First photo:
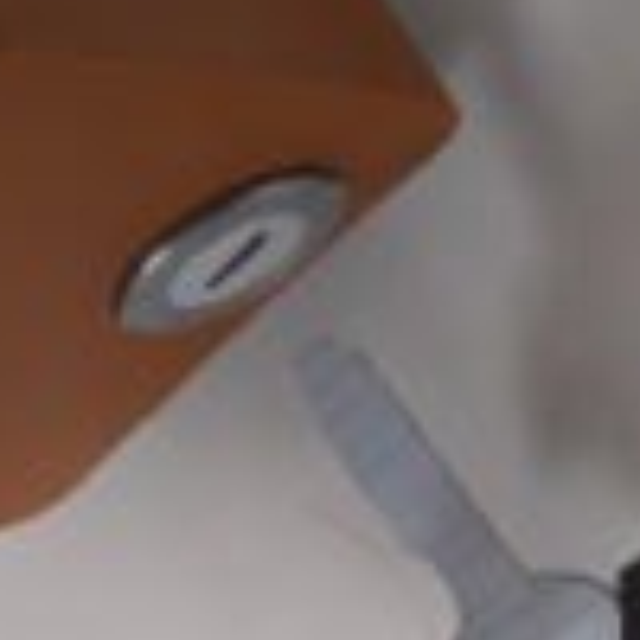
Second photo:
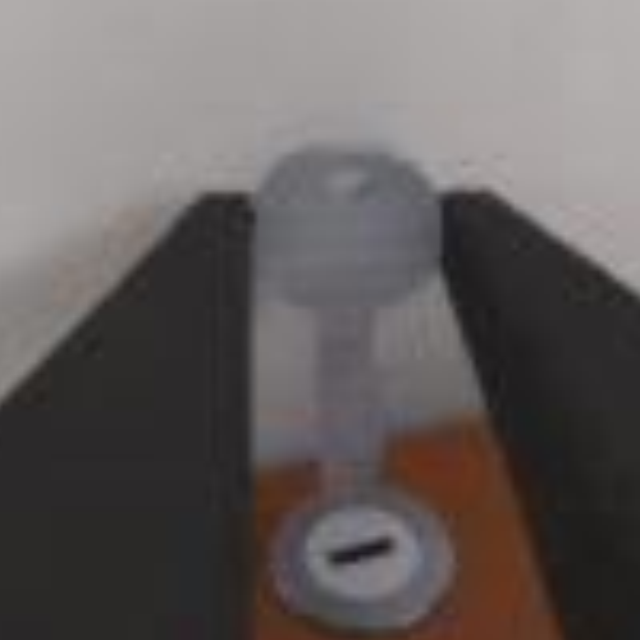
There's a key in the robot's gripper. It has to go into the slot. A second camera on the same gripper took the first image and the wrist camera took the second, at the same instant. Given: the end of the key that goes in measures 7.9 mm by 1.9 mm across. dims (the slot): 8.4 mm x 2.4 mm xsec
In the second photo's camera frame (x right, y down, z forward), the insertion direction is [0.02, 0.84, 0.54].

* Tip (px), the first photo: (300, 349)
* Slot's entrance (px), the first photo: (236, 260)
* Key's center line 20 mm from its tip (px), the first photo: (437, 529)
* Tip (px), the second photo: (357, 503)
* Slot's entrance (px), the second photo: (361, 552)
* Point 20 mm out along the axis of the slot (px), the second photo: (368, 450)
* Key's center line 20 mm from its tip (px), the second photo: (352, 367)
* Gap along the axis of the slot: 10.6 mm
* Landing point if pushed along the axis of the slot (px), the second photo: (354, 555)
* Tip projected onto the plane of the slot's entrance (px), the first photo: (242, 253)
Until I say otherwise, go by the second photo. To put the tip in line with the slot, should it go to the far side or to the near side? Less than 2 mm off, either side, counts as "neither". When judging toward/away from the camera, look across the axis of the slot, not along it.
neither
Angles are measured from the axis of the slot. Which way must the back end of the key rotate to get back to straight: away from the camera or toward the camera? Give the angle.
Toward the camera, 11°
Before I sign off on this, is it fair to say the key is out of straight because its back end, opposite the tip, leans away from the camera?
Yes
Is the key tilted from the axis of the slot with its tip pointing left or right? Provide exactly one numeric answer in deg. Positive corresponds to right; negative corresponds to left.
+4
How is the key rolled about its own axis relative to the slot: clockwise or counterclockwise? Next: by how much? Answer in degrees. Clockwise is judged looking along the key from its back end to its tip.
Can't tell exactly from this view: somewhere between 40° clockwise and 11° clockwise. A closer look or another angle would help.
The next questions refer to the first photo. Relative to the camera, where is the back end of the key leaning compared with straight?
Away from the camera
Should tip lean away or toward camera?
away
